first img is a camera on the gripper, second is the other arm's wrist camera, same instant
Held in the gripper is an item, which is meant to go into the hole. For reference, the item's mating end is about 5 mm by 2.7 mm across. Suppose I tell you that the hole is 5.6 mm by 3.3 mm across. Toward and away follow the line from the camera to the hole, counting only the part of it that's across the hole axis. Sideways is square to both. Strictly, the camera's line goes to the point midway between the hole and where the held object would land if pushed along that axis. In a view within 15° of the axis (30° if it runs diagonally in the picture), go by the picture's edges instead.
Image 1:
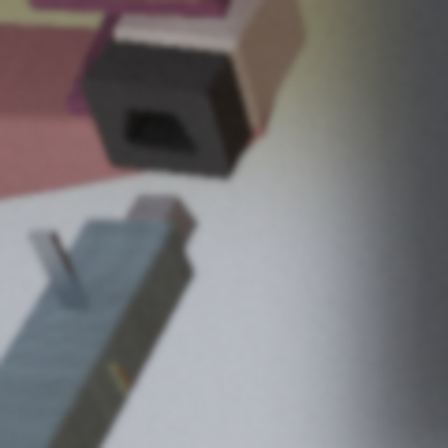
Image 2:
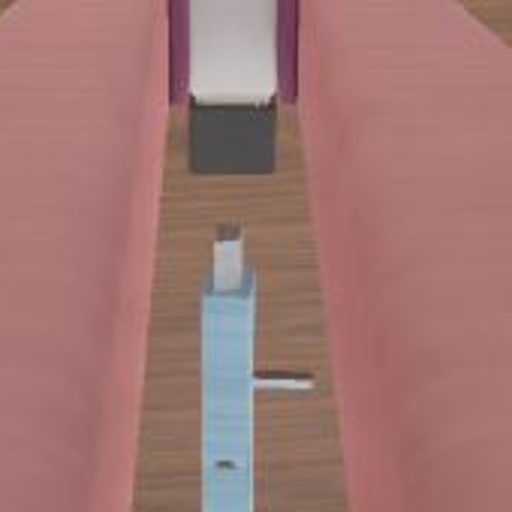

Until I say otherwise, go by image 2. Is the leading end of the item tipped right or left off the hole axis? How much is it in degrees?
0 deg
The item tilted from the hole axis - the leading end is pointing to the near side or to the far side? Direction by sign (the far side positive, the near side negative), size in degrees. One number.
0
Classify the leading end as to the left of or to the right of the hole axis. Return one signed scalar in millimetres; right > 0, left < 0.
-0.4
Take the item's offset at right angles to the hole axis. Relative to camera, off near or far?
Far
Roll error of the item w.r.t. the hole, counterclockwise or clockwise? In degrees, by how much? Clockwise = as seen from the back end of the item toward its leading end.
4 deg counterclockwise
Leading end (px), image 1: [164, 208]
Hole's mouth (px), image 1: [157, 131]
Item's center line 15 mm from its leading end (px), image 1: [96, 326]
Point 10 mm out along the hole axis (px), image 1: [114, 201]
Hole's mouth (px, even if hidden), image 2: [232, 154]
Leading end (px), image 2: [227, 232]
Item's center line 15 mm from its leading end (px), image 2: [227, 367]
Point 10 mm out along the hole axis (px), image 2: [231, 251]
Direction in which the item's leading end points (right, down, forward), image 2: [0.00, -0.97, -0.23]
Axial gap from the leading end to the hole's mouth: 9.7 mm
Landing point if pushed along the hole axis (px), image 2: [228, 141]
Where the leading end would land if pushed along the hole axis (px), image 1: [203, 140]
